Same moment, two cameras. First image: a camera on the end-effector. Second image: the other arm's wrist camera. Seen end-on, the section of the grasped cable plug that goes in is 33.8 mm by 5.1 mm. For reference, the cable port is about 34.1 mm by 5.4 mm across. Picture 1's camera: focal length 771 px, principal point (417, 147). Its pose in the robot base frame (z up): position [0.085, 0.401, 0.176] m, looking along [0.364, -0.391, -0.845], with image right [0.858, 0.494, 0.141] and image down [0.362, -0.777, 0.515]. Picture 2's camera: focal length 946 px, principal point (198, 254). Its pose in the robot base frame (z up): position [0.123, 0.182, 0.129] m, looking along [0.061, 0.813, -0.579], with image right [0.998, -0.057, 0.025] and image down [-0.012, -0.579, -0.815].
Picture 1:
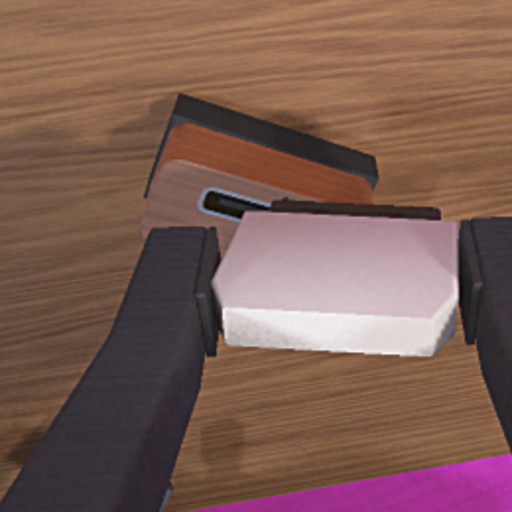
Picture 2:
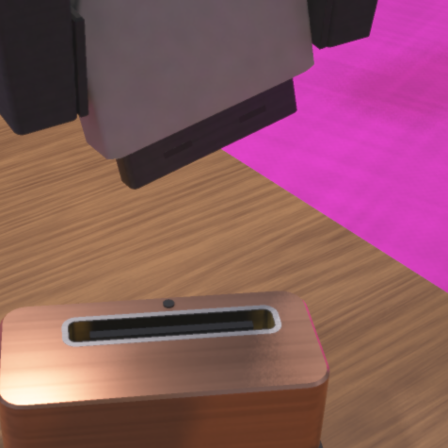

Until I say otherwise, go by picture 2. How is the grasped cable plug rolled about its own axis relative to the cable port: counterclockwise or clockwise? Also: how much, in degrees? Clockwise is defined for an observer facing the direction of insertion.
counterclockwise, 24 deg
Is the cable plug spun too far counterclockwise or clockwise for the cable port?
Counterclockwise
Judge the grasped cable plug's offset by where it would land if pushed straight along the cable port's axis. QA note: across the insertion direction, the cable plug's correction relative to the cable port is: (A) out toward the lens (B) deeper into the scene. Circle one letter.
A
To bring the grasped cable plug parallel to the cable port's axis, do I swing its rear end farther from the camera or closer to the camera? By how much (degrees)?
farther, 2 deg
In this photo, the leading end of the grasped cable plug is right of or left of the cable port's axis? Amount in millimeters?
right, 5.8 mm
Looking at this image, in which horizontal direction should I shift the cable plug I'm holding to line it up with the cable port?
To the left.
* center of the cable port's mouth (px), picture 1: (277, 219)
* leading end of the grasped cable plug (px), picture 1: (356, 213)
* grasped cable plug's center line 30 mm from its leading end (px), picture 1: (334, 308)
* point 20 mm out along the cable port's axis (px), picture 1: (275, 276)
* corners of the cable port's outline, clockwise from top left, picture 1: (208, 189), (349, 230), (341, 247), (200, 208)
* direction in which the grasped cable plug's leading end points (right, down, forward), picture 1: [0.05, -0.44, 0.90]
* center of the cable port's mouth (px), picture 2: (172, 325)
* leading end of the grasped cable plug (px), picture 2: (211, 145)
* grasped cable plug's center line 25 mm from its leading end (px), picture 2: (183, 7)
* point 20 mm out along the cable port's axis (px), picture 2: (173, 223)
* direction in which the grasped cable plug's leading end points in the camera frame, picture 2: [0.18, 0.78, 0.59]
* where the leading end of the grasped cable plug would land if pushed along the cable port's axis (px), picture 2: (207, 248)
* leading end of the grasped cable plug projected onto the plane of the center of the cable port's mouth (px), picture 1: (348, 157)
